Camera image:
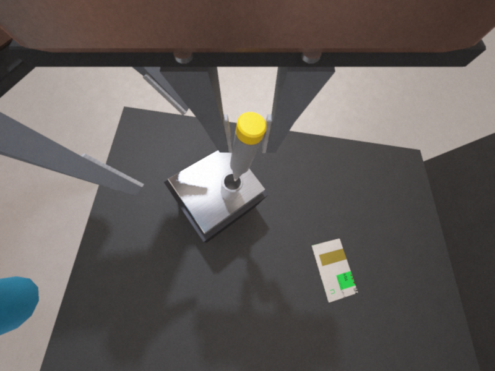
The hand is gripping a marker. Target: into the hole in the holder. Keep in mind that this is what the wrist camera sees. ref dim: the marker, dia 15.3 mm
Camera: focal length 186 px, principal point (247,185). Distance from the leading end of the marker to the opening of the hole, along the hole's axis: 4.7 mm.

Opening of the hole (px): (232,181)
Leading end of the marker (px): (235,180)
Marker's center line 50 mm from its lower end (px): (242,156)
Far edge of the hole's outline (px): (234,174)
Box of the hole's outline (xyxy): [223, 173, 240, 189]
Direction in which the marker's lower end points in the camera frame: [-0.16, 0.30, 0.94]
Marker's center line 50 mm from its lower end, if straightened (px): (242,156)
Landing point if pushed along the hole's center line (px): (234,181)

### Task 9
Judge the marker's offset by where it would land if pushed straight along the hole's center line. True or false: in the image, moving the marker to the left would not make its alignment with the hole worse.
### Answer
True

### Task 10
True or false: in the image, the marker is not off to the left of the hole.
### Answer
True
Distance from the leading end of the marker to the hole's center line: 2.1 mm
